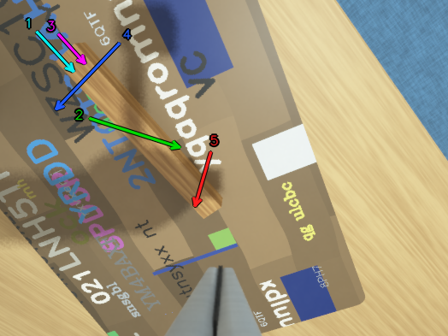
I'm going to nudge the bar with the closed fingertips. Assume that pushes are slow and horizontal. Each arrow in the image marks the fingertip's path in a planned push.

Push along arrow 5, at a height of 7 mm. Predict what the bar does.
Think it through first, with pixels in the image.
The push goes from (210, 152) to (195, 205).
In the image, it goes mostly down.
The center of mass is at (149, 137).
The push's line passes right of the center of mass.
Pushing down, right of the center of mass, turns it clockwise.
Answer: It slides, and turns clockwise by about 15° (seen from above).
